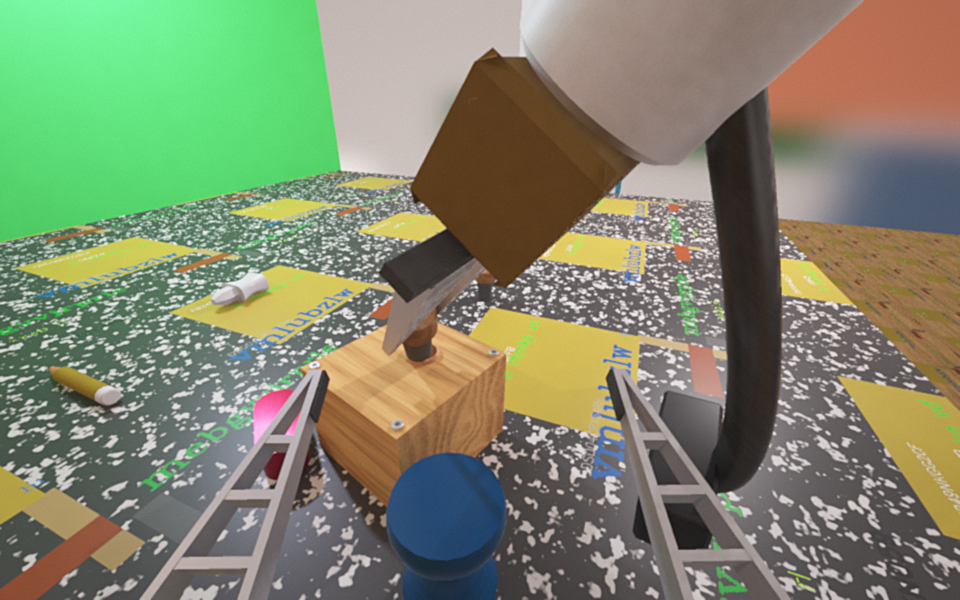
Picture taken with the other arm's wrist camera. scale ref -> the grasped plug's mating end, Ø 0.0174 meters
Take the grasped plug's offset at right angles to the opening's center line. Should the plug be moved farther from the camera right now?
Yes

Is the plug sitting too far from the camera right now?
No

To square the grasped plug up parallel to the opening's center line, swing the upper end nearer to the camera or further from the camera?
further

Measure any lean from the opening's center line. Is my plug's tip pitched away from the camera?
Yes.

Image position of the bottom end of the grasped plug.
(418, 350)

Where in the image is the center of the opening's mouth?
(421, 350)

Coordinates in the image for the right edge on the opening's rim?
(437, 349)

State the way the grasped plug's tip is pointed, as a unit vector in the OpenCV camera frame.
[-0.04, 0.64, 0.77]

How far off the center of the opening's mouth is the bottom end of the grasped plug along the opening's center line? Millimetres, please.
3.1 mm

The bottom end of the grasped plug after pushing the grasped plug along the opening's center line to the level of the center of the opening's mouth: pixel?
(419, 354)
